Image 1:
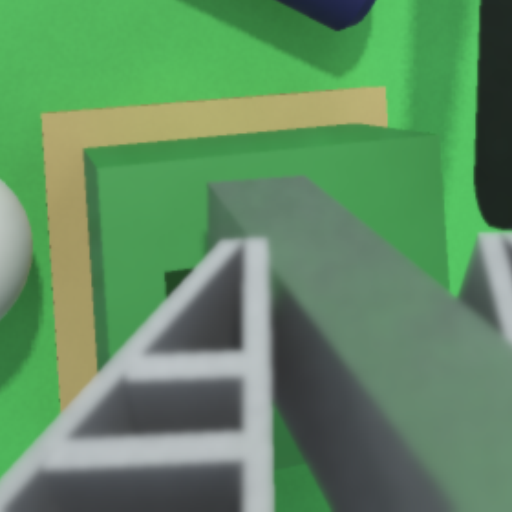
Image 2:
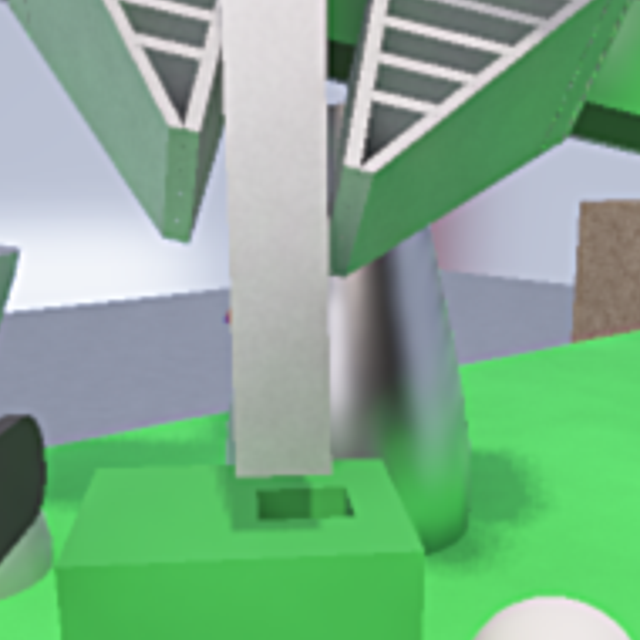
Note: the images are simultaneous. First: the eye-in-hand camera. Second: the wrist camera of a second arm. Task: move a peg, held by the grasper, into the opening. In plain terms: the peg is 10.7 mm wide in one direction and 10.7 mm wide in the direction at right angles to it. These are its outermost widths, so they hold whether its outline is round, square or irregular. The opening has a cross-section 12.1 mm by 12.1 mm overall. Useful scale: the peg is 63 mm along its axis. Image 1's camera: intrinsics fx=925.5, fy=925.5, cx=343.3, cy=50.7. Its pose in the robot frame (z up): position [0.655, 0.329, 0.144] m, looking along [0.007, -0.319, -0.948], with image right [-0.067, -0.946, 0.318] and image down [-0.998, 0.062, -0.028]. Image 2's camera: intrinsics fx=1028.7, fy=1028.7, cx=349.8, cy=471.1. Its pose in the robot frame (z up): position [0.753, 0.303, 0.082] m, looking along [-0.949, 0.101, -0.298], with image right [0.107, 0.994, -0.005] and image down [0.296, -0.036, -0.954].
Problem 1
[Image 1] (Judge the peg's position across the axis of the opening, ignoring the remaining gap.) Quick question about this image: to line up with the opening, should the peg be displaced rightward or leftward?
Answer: It should be displaced leftward.
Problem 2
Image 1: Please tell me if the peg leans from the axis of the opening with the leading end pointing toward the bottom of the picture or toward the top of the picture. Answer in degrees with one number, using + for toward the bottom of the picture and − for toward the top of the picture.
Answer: -7.2
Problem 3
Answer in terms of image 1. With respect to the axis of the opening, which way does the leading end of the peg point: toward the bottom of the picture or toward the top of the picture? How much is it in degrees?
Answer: Up, 7.2 deg
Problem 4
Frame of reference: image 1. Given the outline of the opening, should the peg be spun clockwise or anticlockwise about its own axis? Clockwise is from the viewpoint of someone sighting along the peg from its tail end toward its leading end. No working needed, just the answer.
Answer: Anticlockwise
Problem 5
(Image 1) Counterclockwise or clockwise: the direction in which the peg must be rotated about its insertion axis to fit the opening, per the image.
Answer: counterclockwise
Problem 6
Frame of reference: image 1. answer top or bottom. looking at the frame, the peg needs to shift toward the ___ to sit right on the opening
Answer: bottom
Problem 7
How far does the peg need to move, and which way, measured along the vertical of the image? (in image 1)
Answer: 11 mm toward the bottom
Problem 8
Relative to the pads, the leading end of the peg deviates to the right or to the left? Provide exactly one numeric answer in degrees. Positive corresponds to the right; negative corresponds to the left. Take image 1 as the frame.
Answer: -12.6
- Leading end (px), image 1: (256, 227)
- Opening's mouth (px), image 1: (221, 317)
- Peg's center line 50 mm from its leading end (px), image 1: (459, 473)
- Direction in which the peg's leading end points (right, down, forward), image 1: [-0.32, -0.10, 0.94]
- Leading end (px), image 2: (283, 467)
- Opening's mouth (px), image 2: (304, 502)
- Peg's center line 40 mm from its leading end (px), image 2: (275, 110)
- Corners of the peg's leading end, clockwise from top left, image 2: (239, 460), (326, 458), (331, 474), (236, 476)
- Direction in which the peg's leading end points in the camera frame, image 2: [0.01, 0.98, 0.18]
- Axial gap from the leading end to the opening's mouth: 8 mm
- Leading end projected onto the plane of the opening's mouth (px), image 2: (285, 534)
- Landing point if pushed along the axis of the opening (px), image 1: (240, 216)
